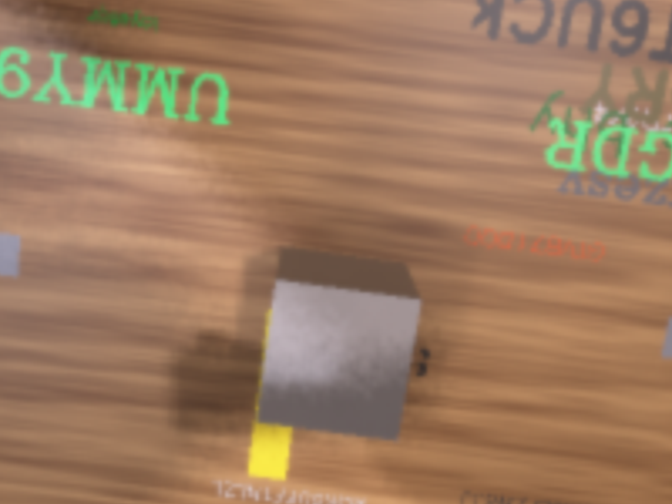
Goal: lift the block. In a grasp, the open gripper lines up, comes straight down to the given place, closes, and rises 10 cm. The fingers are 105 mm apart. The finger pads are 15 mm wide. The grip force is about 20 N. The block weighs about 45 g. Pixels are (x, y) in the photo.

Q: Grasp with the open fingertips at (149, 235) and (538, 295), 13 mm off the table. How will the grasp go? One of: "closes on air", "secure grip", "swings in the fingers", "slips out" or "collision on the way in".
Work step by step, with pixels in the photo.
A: Way in: clear.
The fingers overlap it by 25 mm from their tips.
Width at the pads: 35 mm
Once gripped, the pads press on it head-on.
Weight: about 45 g
Center of mass: (335, 337), 17 mm horizontally from the middle of where it's gripped
The pads can hold that.
Answer: secure grip
